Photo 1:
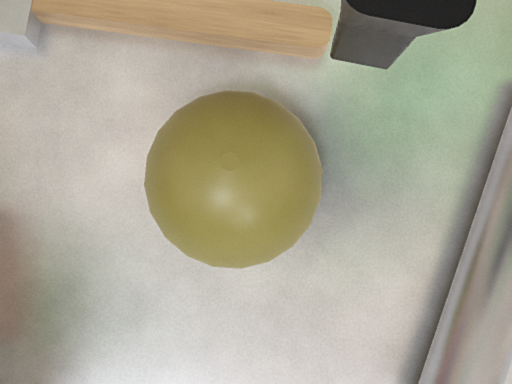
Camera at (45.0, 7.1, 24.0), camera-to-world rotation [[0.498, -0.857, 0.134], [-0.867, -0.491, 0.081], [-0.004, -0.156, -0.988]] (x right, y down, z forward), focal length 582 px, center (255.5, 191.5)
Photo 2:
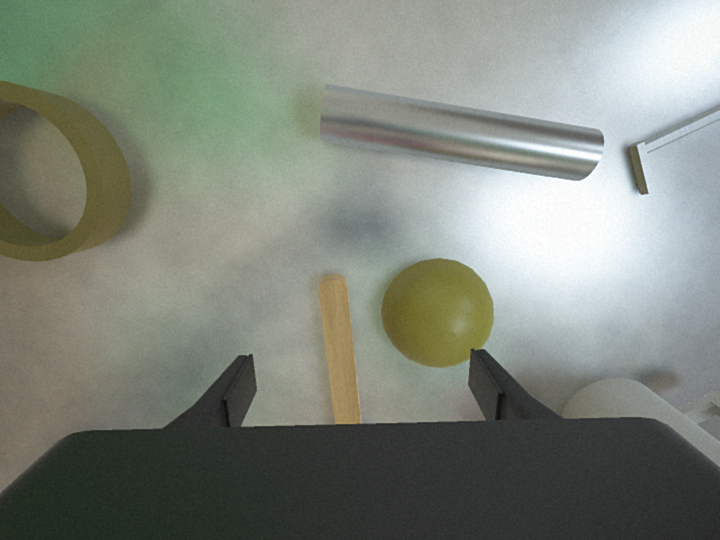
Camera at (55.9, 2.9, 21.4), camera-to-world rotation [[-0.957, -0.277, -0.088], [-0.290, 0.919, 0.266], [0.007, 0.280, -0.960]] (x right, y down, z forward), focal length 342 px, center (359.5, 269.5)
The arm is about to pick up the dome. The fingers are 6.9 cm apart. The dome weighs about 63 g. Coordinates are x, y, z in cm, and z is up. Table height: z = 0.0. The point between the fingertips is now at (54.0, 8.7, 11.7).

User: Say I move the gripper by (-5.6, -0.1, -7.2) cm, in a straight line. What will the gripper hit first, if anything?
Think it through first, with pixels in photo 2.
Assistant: Path of the gripper's tip: (362, 369) to (459, 319)
Height above the table: 11.7 cm to 4.5 cm
Nothing is in the way.
Answer: Nothing

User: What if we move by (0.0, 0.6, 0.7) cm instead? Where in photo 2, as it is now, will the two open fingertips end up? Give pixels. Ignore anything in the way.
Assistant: (244, 402) and (468, 396)

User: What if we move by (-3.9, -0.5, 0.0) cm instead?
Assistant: (375, 390) and (584, 385)
